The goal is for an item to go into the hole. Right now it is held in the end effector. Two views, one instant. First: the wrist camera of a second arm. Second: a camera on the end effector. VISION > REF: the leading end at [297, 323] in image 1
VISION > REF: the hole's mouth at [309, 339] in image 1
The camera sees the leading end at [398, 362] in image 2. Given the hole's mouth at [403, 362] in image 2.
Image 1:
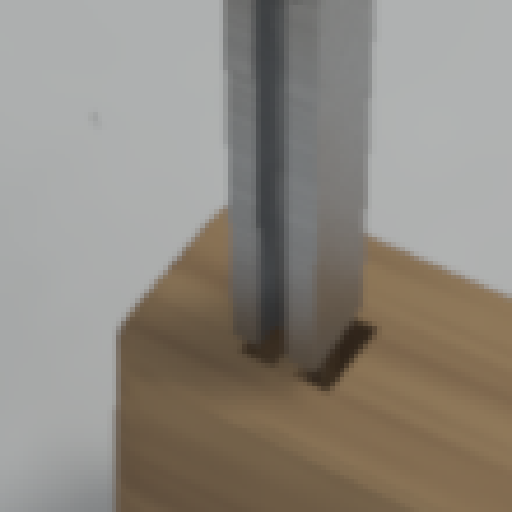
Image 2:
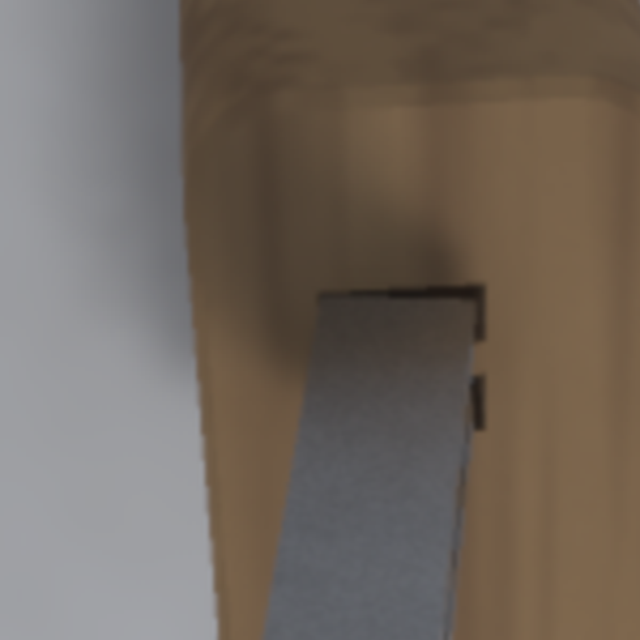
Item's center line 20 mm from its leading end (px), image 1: [298, 165]
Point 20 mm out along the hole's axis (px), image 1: [327, 162]
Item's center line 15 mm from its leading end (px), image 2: [375, 534]
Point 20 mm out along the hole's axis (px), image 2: [428, 592]
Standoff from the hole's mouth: 1.7 mm
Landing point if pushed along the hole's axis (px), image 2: [396, 344]
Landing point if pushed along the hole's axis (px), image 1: [296, 337]
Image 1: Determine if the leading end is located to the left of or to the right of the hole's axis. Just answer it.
Left
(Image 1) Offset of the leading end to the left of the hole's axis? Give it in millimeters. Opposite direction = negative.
+1.1
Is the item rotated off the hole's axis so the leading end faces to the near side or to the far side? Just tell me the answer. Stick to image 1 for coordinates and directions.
Far side
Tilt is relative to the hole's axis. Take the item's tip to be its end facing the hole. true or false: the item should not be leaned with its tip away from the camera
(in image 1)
true
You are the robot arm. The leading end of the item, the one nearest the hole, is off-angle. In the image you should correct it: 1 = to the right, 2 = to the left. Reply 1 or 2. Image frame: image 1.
2
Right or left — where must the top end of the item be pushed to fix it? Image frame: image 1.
It must be pushed to the right.
